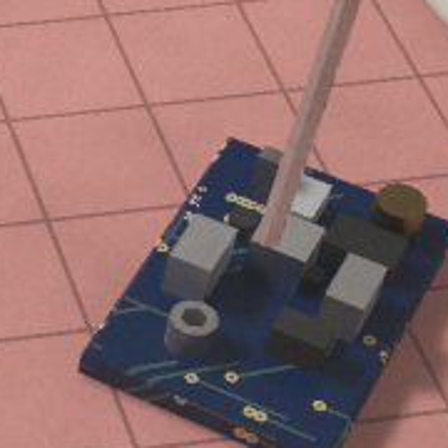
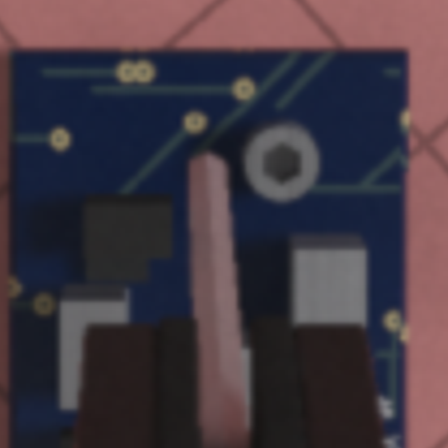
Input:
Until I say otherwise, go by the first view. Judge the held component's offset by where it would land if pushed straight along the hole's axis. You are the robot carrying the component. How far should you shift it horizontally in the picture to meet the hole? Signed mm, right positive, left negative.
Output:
-6.4 mm

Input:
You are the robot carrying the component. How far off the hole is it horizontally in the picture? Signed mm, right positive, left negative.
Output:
+6.4 mm

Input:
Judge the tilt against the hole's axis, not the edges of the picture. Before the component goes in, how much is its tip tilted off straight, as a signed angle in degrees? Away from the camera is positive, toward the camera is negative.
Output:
-7°

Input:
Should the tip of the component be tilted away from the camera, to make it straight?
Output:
Yes

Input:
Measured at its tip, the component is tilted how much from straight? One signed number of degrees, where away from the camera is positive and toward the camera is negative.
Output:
-7°

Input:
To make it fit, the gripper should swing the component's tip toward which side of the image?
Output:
Right

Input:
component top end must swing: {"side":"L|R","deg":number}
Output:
{"side":"L","deg":2}

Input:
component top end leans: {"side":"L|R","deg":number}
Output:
{"side":"R","deg":2}

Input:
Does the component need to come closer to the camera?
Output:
No.

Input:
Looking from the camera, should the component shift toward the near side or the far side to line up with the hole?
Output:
Far side

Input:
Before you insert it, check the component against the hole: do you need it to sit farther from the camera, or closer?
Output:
Farther
